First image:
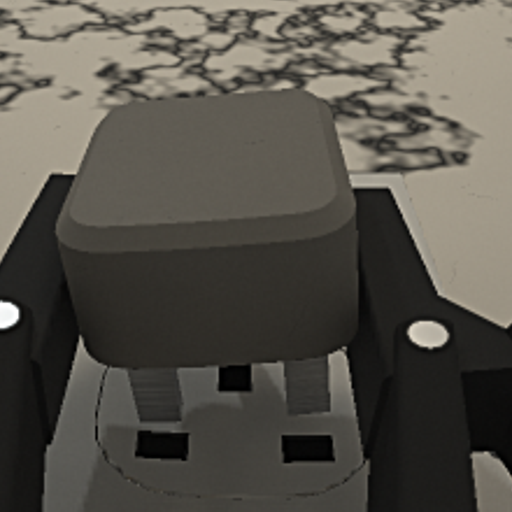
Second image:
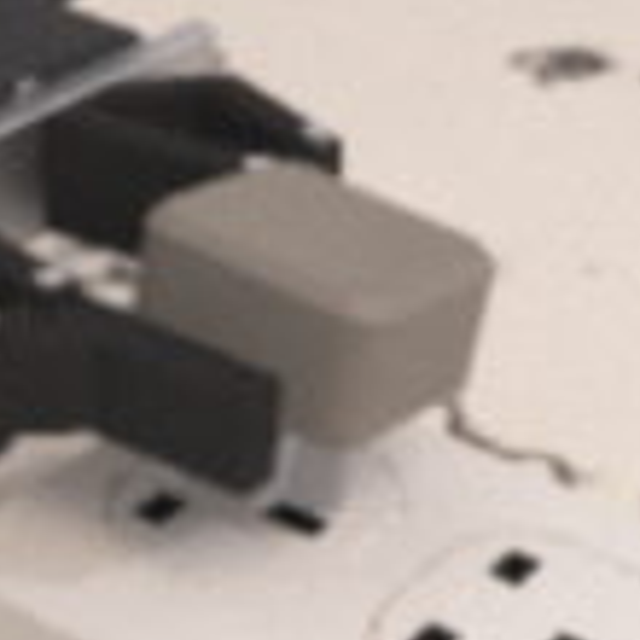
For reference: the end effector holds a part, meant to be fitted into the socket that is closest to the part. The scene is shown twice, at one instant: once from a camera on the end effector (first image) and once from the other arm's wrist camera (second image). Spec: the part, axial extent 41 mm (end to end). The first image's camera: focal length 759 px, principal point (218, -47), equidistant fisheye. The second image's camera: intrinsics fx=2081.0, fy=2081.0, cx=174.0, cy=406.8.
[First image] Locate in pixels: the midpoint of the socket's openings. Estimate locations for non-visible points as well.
(235, 403)
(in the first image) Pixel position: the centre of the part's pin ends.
(235, 370)
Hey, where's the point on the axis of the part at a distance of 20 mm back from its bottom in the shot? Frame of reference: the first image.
(222, 275)
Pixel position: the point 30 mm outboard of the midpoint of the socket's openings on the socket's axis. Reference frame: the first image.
(245, 265)
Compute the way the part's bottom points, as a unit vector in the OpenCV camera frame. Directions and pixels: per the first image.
[0.11, 0.97, 0.21]
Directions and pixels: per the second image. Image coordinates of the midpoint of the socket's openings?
(255, 499)
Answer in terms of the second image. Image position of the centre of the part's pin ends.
(274, 480)
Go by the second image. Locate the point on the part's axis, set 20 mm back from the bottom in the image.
(298, 361)
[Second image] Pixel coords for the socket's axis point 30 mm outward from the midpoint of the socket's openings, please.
(265, 328)
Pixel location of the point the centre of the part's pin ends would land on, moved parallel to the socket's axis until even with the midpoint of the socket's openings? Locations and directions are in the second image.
(272, 507)
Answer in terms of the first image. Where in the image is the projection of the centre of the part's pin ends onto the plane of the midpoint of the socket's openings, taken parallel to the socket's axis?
(234, 390)
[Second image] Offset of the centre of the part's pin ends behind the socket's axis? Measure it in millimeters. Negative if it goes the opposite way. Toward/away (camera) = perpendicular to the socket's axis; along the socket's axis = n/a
-1.6
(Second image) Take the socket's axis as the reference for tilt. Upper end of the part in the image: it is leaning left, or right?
right
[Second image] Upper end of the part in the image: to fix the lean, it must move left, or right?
left
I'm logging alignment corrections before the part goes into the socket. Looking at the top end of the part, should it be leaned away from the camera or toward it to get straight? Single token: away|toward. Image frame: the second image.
toward
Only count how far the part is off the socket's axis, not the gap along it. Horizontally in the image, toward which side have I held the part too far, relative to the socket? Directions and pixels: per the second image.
The right.
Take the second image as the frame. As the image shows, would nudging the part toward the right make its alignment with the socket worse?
Yes
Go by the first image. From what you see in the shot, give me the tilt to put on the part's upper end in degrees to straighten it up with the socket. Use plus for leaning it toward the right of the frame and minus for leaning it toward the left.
8.3°
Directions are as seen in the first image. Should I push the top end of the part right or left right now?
Right
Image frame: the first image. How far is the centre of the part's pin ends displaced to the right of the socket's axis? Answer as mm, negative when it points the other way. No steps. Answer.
-0.3
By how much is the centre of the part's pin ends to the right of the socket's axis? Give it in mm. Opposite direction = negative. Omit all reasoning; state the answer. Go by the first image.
-0.3
